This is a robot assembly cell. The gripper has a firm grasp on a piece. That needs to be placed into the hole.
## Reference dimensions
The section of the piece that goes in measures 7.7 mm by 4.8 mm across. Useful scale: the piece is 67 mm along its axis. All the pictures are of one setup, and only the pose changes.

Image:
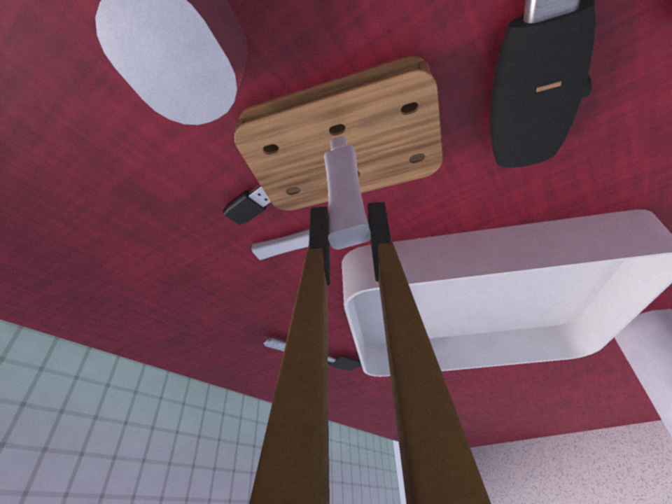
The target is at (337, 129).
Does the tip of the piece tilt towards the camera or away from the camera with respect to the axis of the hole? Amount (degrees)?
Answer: away, 7.8°
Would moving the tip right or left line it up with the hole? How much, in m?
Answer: 0.000 m
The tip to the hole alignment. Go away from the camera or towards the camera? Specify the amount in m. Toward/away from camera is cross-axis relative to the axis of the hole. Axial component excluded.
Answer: 0.000 m
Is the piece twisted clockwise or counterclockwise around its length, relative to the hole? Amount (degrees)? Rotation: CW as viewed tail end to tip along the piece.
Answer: counterclockwise, 0.7°
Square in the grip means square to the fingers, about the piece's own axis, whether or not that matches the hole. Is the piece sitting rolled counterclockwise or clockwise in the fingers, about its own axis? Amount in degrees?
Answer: counterclockwise, 13.1°
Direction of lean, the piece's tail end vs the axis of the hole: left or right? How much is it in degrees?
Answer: right, 1.3°
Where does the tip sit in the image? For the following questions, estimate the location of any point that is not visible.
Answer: (338, 141)
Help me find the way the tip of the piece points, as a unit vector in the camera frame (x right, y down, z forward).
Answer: [-0.05, -0.67, 0.74]
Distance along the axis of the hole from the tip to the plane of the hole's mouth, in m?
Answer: 0.009 m

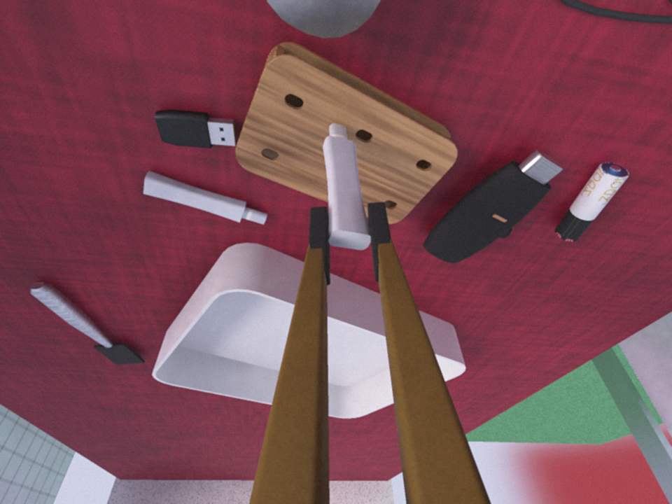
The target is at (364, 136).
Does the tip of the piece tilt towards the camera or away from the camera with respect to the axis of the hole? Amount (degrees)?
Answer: towards, 1.7°
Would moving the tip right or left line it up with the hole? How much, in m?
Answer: right, 0.012 m
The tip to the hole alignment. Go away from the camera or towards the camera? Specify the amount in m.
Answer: away, 0.006 m
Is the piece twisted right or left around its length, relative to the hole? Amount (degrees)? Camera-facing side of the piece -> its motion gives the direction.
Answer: left, 11.3°
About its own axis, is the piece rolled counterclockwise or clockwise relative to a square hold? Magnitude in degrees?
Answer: clockwise, 21.8°
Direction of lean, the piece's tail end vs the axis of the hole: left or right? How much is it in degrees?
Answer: right, 1.9°
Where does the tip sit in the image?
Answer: (337, 128)
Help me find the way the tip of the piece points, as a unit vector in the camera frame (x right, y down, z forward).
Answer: [-0.06, -0.75, 0.66]
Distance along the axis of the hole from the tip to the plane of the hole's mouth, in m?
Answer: 0.000 m

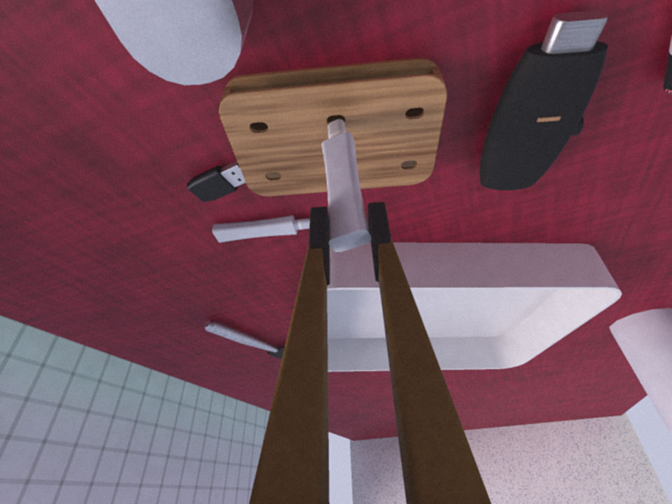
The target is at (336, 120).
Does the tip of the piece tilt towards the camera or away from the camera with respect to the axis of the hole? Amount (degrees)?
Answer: away, 1.9°
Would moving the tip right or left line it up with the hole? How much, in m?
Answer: 0.000 m
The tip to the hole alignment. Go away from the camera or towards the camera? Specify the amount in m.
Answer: towards, 0.001 m
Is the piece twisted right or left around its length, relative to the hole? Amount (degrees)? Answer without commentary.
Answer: left, 18.4°
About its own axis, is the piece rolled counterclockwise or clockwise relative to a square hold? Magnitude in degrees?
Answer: counterclockwise, 18.4°
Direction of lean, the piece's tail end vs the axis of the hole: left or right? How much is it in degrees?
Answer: right, 2.3°
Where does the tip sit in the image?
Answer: (336, 125)
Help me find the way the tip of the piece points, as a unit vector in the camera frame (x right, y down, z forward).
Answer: [-0.07, -0.77, 0.63]
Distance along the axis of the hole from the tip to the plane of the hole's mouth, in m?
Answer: 0.001 m

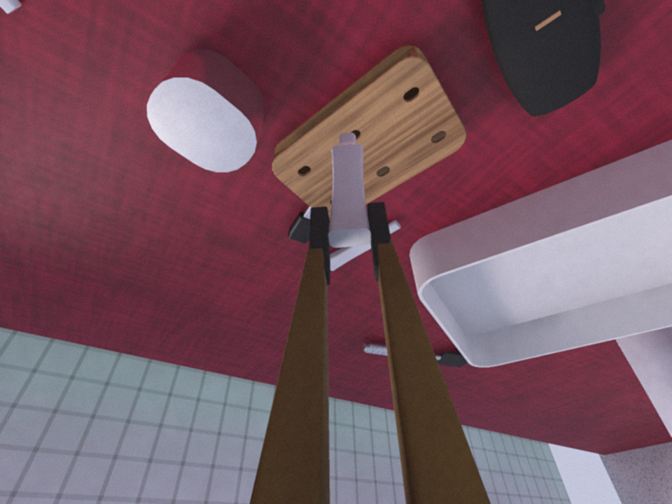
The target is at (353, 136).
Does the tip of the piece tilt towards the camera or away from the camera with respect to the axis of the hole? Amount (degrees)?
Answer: away, 3.2°
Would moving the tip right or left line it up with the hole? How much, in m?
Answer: right, 0.003 m
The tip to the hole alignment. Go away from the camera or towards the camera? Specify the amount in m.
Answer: away, 0.012 m
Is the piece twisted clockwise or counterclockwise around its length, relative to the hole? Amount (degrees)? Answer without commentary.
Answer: clockwise, 31.8°
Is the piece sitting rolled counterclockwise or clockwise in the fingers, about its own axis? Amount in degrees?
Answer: counterclockwise, 1.7°
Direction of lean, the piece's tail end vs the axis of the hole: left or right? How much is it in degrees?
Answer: left, 1.4°
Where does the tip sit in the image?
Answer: (347, 137)
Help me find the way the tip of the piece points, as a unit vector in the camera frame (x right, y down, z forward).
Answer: [0.01, -0.70, 0.72]
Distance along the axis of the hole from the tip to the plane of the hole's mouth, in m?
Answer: 0.021 m

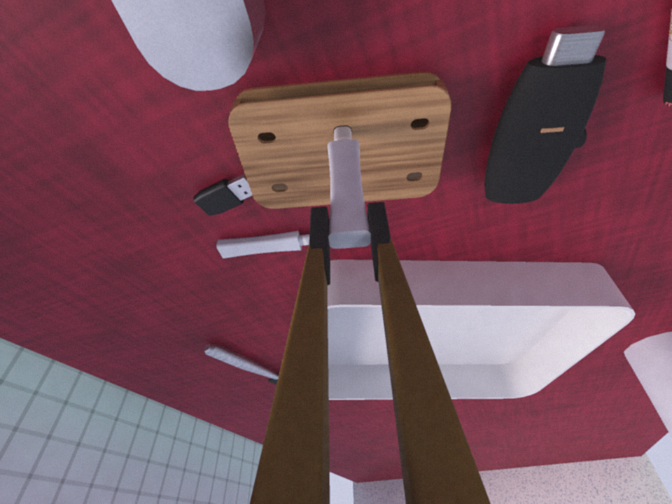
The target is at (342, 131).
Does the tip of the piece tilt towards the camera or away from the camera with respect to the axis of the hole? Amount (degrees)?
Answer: 0.0°
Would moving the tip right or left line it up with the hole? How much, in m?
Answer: 0.000 m
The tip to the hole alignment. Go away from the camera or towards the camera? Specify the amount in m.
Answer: 0.000 m
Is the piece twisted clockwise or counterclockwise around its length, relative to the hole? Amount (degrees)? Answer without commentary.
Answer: 0.0°
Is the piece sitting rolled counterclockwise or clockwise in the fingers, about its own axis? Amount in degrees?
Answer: 0.0°
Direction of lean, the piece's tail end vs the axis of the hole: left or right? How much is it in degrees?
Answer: 0.0°
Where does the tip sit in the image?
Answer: (342, 131)
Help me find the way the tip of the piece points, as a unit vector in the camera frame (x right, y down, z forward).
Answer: [-0.02, -0.74, 0.68]
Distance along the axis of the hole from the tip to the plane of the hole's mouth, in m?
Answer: 0.000 m

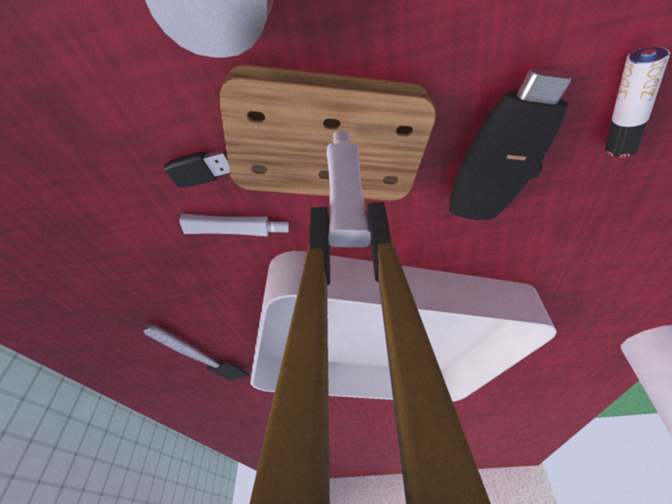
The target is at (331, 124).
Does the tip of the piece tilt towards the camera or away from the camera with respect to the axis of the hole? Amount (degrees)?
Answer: away, 2.2°
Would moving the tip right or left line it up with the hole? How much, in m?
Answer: left, 0.004 m
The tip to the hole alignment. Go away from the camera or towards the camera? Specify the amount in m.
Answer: towards, 0.002 m
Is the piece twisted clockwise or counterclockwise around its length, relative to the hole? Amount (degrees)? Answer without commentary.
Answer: counterclockwise, 3.2°
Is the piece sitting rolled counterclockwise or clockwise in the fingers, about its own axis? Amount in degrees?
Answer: clockwise, 8.2°
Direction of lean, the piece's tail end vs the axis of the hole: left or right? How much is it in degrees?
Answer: right, 0.5°
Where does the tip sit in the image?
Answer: (341, 135)
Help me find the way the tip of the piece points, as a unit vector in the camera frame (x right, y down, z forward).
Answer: [-0.03, -0.71, 0.71]
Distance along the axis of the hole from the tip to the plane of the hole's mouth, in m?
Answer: 0.007 m

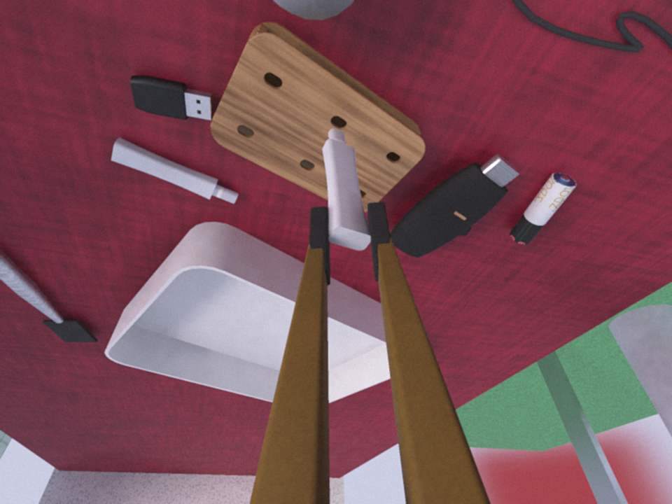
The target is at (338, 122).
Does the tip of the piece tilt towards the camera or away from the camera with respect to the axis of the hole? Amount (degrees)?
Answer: away, 1.2°
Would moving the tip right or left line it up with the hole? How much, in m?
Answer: right, 0.001 m
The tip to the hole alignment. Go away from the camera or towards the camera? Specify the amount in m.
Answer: 0.000 m
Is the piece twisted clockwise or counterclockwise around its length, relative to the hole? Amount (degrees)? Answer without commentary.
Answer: counterclockwise, 9.6°
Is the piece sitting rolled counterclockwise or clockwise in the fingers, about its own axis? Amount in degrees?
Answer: clockwise, 29.9°
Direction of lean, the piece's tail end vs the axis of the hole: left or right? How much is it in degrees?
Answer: right, 2.4°
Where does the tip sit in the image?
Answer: (336, 134)
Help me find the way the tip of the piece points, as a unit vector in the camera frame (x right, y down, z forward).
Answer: [-0.06, -0.72, 0.69]
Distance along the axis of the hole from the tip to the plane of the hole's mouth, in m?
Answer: 0.011 m

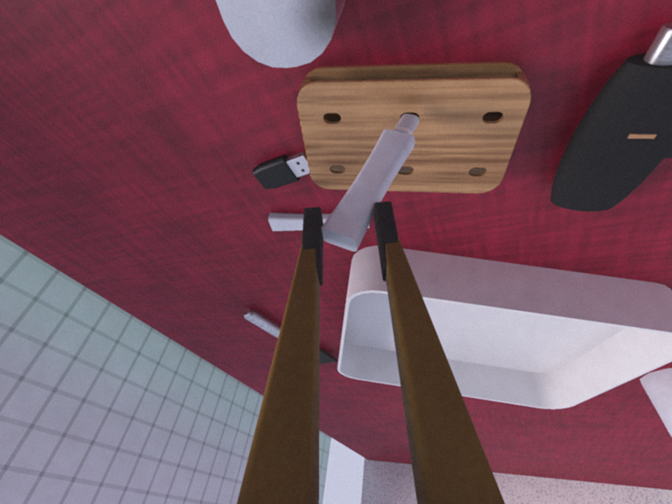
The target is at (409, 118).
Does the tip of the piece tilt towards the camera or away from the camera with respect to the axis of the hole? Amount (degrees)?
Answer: towards, 3.9°
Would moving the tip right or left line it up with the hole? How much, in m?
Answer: 0.000 m
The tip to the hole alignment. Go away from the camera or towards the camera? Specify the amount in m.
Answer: away, 0.004 m
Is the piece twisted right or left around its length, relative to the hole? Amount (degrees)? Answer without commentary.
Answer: 0.0°
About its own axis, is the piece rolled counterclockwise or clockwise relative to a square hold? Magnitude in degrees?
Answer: counterclockwise, 2.1°
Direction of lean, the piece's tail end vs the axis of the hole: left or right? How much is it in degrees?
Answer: left, 19.8°
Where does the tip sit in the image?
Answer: (410, 119)
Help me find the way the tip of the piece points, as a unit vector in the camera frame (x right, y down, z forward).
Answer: [0.45, -0.76, 0.47]
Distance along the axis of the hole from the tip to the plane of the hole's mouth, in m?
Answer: 0.008 m
